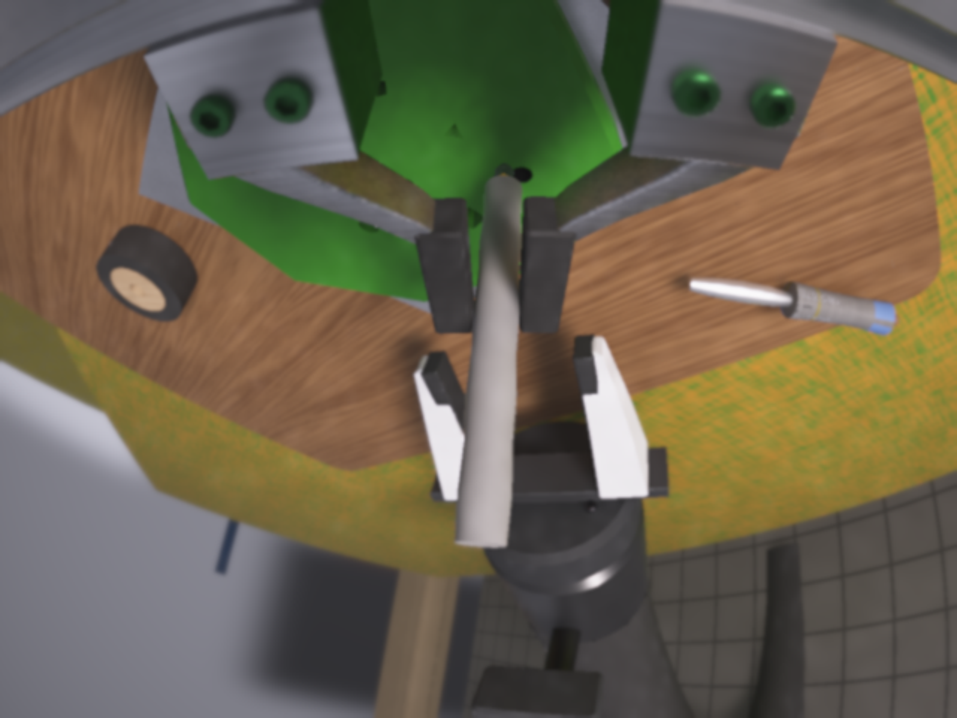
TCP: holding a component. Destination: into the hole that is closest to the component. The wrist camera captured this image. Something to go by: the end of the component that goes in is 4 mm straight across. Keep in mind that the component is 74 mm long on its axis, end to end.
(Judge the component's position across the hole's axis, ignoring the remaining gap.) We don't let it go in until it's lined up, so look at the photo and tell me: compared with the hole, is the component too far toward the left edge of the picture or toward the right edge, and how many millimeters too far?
Toward the left edge, 3.6 mm

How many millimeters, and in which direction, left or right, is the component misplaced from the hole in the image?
3.6 mm, left

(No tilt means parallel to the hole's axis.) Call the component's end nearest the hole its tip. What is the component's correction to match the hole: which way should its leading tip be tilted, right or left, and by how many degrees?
Left, 2 degrees

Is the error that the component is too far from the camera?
No

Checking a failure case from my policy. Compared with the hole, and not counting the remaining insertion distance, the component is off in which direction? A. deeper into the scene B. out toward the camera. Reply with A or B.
B

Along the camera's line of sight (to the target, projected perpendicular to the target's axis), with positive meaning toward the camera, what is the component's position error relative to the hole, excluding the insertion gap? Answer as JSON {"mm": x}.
{"mm": 2.3}
